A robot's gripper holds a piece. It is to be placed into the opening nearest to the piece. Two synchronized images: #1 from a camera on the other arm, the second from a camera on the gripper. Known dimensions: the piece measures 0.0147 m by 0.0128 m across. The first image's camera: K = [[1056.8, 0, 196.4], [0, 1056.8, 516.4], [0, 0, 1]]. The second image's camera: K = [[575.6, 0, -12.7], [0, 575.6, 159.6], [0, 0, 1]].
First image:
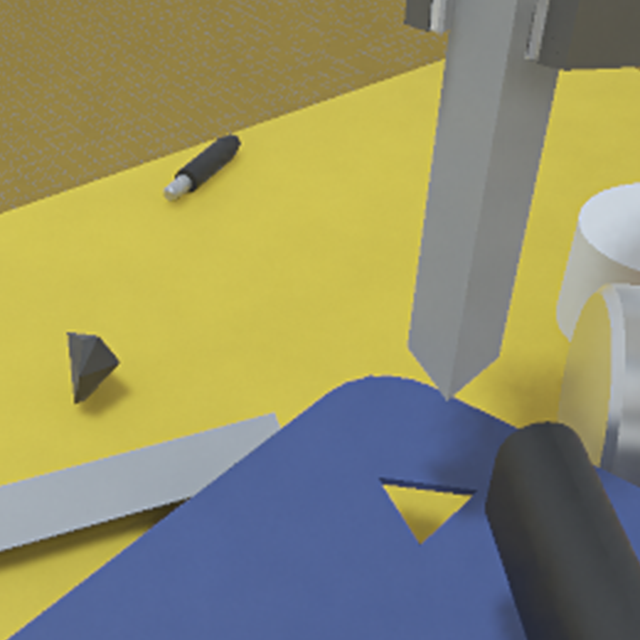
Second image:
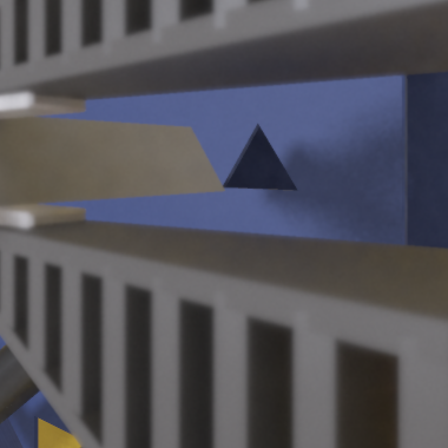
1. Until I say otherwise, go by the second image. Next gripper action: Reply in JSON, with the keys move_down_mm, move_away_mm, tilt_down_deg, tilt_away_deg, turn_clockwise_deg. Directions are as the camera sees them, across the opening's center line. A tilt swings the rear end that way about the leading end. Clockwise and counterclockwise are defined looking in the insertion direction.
{"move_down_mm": -0.1, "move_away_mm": 0.7, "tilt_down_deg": 0, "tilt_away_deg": 0, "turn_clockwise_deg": 0}
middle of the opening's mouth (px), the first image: [425, 503]
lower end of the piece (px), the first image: [450, 367]
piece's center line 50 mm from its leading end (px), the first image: [505, 51]
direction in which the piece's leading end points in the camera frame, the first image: [0.03, 0.70, 0.71]
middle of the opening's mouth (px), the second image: [257, 167]
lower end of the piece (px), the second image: [190, 168]
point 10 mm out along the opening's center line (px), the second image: [236, 167]
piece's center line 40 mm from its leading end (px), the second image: [53, 171]
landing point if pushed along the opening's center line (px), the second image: [260, 167]
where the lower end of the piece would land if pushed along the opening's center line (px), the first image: [427, 501]
